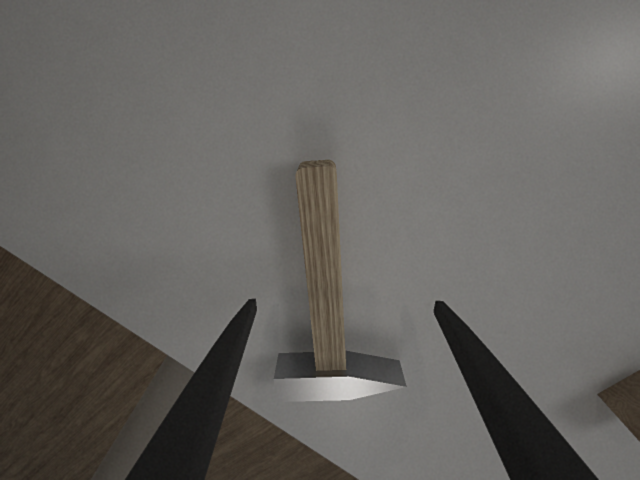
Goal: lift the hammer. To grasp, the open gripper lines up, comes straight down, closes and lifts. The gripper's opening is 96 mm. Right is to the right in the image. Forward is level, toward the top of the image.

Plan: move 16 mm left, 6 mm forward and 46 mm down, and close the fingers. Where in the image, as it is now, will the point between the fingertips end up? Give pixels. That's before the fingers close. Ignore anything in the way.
[318, 254]

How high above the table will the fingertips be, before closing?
31 mm

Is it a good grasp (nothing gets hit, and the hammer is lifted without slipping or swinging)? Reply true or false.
false
